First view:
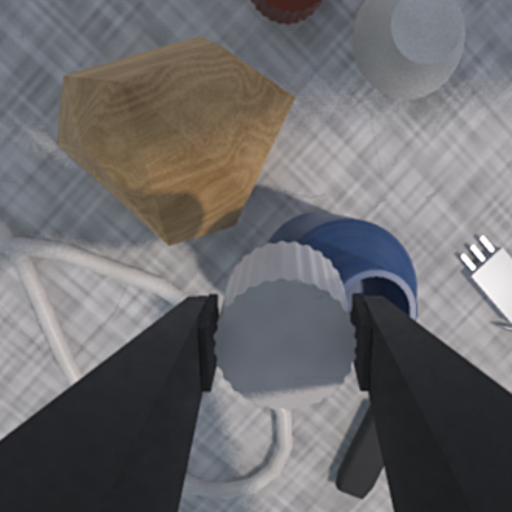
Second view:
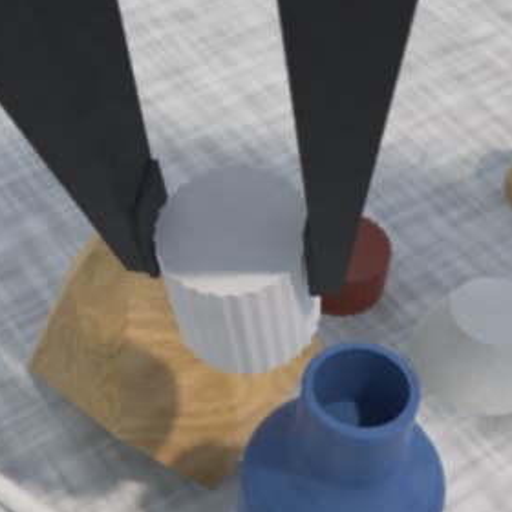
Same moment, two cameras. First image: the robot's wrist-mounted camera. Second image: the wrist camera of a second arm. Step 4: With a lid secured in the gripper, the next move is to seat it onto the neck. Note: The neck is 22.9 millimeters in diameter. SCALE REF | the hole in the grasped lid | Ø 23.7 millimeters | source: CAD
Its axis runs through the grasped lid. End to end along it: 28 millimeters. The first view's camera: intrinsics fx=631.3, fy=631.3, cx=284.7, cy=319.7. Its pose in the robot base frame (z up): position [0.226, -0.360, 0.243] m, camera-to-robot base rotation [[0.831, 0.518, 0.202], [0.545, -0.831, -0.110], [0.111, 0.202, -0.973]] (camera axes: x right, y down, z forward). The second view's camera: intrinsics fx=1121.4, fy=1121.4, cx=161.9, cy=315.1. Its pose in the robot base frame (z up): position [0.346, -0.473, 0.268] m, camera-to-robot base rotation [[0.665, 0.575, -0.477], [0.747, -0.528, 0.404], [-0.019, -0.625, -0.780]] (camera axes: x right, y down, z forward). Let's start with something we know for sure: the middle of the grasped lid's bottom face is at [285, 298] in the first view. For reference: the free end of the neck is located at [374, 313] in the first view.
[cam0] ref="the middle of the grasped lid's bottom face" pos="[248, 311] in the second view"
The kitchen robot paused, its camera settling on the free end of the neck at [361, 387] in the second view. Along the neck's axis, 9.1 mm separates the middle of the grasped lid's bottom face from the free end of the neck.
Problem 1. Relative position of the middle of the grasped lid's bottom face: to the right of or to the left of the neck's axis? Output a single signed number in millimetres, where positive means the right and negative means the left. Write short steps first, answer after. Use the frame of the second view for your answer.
Leading end at [248, 311], neck at [361, 387]
Gap along the axis ≈ 9.1 mm
Pushed straight on, it lands at [246, 340]
Its miss has a component of 119.5 px to the left
Scale that way ≈ 5.13 px/mm
Offset = 119.5 / 5.13 = 23.3 mm
Answer: -23.3

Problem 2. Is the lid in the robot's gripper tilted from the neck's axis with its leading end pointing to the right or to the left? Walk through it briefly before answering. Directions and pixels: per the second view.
Leading end at [248, 311]
20 mm back along its center line: [237, 254]
If it were straight, that would be at [253, 242]
The difference has a component of 13.5 px to the left
At about 5.58 px/mm, that's 13.5 / 5.58 = 2.4 mm
Its rear end leans asin(2.4 / 20) = 7° that way, so its leading end points to the right
Answer: Right

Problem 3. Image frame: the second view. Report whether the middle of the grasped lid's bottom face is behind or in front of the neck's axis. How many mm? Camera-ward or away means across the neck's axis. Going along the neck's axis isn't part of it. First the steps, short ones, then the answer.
The second view: leading end at [248, 311], neck at [361, 387]
The first view: leading end at [285, 298], neck at [374, 313]
Let g be the gap along the axis, d the offset away from the second view's camera, and s the offset to the right in the second view
s ≈ -23.3 mm
In the second view it looks 9.7 mm out along the axis: 0.59 g + 0.81 d + 0.07 s = 9.7
In the first view it looks -18.4 mm out along the axis: 0.31 g - 0.64 d + 0.7 s = -18.4
Solving: g = 8.8 mm, d = 7.5 mm
Answer: Behind, 7.5 mm

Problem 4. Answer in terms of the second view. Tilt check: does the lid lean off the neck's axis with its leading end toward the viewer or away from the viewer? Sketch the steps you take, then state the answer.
Leading end at [248, 311]
20 mm back along its center line: [237, 254]
If it were straight, that would be at [253, 242]
The difference has a component of 12.9 px toward the viewer
At about 4.16 px/mm, that's 12.9 / 4.16 = 3.1 mm
Its rear end leans asin(3.1 / 20) = 9° that way, so its leading end points away from the viewer
Answer: Away
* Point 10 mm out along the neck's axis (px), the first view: [384, 321]
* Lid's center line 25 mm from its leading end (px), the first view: [285, 340]
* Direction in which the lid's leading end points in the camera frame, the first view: [0.00, -0.36, 0.93]
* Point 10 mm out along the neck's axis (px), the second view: [367, 356]
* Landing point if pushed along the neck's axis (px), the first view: [281, 292]
